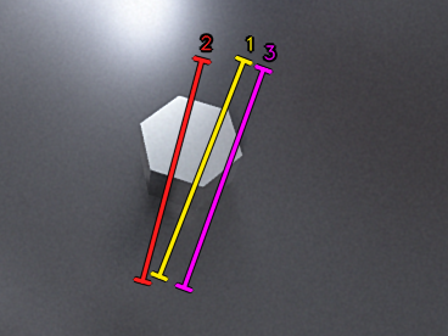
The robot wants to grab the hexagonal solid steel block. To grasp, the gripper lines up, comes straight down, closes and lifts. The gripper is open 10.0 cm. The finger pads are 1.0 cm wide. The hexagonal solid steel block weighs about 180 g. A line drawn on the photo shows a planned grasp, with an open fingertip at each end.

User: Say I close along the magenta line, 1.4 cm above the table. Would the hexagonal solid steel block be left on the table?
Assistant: Yes
